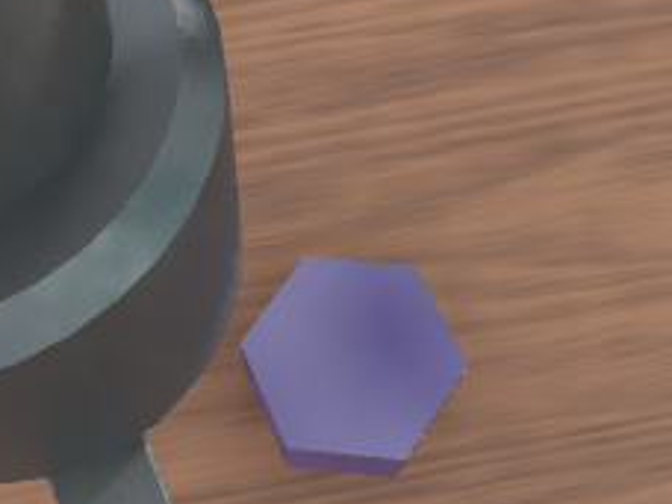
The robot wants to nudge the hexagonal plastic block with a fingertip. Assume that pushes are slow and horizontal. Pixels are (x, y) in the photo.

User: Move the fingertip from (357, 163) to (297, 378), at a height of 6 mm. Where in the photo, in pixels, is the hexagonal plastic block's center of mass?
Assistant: (350, 366)

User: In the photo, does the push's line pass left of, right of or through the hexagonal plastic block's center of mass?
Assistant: Left of it

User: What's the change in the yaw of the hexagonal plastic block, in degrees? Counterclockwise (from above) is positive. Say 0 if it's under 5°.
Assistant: 40
